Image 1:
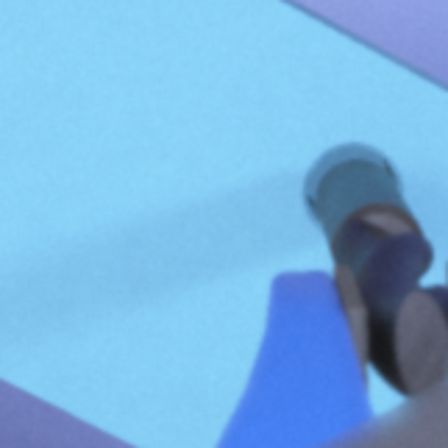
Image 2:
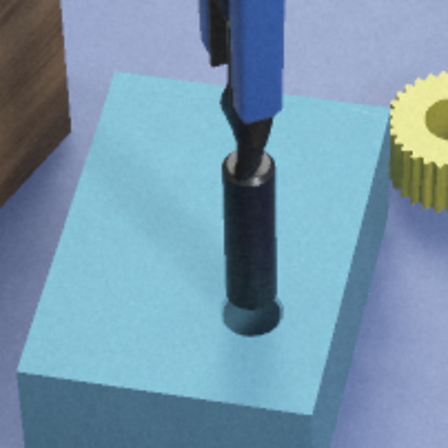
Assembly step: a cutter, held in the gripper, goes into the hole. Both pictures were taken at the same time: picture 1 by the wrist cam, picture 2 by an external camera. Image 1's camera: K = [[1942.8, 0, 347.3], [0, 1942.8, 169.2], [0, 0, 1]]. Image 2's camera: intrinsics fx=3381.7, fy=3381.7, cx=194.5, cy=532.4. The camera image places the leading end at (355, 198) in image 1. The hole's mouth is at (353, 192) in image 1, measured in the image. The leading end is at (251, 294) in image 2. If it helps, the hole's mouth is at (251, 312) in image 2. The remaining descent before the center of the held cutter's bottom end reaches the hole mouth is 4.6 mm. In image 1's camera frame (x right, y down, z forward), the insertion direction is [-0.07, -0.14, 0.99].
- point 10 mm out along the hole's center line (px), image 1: (359, 207)
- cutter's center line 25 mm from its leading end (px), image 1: (373, 237)
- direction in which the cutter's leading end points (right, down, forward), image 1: [-0.07, -0.14, 0.99]
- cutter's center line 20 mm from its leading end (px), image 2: (249, 215)
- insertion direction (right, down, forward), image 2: [0.03, 0.62, 0.79]
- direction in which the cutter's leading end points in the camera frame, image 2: [0.03, 0.62, 0.79]
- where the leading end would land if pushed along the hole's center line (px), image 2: (252, 311)
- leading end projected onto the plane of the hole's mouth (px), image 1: (352, 191)
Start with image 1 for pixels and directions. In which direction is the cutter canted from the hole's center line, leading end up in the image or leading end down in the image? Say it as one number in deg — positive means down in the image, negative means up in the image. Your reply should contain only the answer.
0
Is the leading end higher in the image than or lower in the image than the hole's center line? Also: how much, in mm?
0.1 mm higher
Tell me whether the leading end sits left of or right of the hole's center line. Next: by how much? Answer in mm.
0.1 mm left
